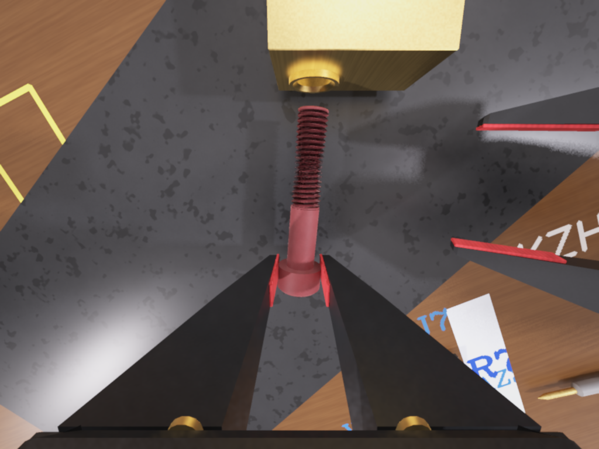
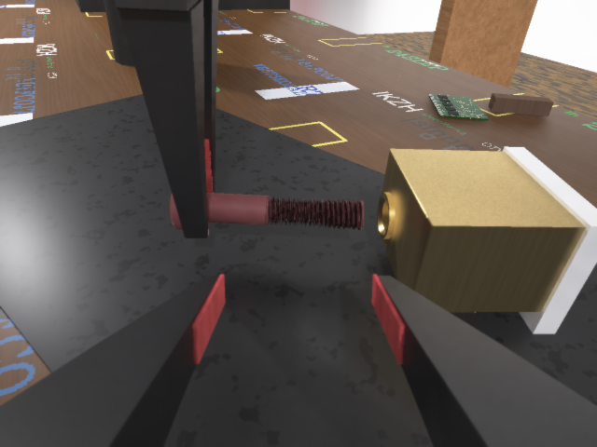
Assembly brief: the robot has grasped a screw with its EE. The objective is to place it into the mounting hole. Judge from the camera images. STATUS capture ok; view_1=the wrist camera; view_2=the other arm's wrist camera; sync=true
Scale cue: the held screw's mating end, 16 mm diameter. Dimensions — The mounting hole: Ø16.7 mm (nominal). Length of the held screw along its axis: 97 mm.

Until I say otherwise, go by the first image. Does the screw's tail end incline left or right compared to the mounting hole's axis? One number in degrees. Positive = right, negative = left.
-5

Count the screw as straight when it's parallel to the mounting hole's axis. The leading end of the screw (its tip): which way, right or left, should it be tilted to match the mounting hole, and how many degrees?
Left, 5°

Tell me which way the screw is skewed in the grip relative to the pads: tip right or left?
right
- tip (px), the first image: (313, 109)
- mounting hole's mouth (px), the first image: (313, 85)
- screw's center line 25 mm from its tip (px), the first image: (309, 160)
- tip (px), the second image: (362, 215)
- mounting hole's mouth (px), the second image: (382, 215)
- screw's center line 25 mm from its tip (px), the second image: (314, 212)
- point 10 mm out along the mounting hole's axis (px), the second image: (364, 215)
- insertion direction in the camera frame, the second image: [1.00, 0.01, 0.07]
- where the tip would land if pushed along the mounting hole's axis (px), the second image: (382, 215)
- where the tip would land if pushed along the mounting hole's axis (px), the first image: (313, 85)
